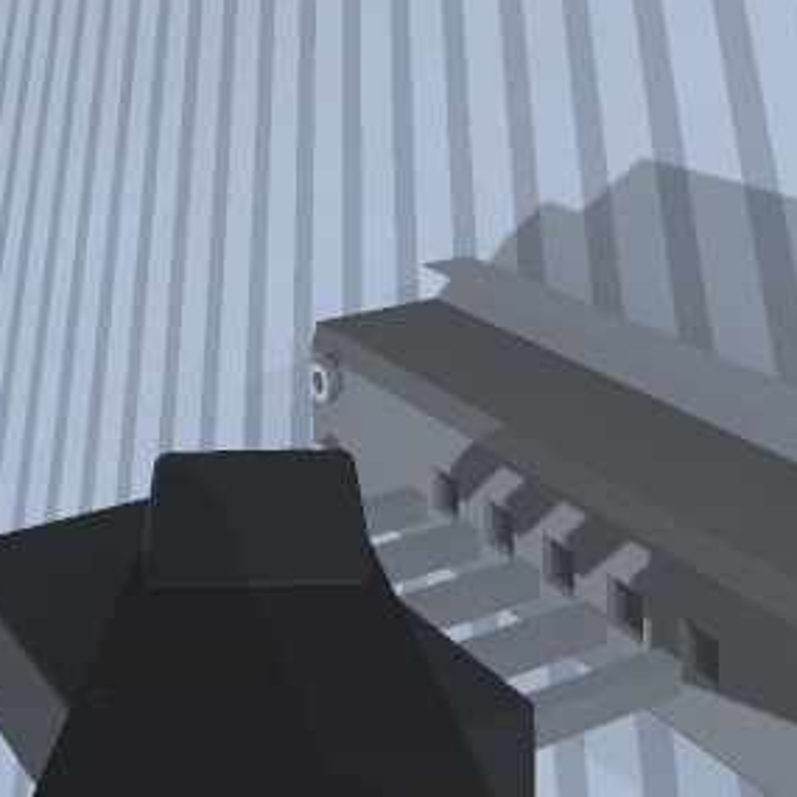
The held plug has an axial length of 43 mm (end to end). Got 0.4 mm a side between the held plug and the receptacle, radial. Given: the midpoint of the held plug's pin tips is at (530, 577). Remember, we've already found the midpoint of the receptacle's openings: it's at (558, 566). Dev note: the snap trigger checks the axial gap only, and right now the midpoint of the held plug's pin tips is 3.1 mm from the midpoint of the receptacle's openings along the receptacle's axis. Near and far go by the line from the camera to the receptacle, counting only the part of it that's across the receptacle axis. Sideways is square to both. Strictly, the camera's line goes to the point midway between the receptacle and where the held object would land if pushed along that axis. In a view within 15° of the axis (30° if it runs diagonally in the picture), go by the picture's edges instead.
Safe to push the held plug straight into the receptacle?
Yes. It's lined up and straight, so push it straight in.

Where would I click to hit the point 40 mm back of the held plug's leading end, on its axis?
(75, 721)

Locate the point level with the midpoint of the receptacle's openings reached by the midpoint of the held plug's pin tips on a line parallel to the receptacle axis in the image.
(560, 568)
